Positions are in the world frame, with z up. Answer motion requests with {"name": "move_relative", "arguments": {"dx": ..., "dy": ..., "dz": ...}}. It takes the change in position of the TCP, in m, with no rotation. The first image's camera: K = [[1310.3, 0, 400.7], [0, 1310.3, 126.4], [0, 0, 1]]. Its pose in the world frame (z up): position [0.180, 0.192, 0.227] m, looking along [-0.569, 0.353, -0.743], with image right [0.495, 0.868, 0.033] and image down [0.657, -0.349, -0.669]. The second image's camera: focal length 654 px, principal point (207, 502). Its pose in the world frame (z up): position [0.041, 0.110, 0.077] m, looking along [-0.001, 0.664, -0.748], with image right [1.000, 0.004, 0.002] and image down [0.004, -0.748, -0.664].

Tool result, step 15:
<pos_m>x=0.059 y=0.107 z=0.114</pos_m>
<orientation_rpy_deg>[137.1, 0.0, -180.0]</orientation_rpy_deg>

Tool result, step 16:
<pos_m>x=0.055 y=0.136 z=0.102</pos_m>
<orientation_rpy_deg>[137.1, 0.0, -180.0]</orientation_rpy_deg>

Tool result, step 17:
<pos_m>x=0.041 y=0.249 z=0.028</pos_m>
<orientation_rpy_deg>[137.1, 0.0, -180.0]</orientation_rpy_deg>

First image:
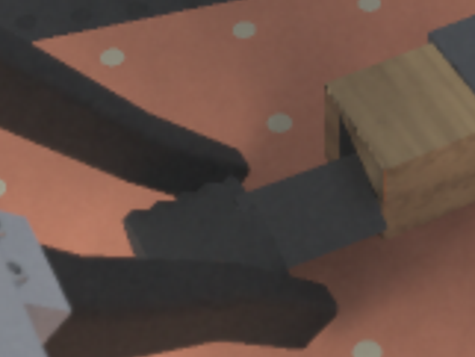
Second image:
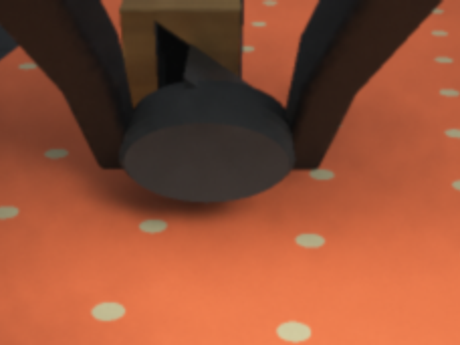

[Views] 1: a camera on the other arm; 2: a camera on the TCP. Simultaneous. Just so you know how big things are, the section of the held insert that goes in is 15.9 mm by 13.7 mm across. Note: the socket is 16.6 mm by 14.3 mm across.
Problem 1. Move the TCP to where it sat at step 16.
{"name": "move_relative", "arguments": {"dx": 0.014, "dy": -0.113, "dz": 0.074}}
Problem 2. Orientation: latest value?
[137.1, 0.0, -180.0]
